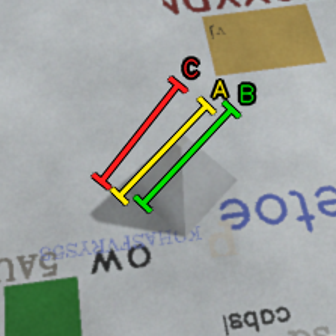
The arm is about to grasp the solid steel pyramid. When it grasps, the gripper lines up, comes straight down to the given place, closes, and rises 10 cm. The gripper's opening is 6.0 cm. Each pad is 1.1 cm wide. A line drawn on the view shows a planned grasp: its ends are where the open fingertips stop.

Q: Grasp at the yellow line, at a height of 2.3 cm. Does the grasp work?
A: Yes.
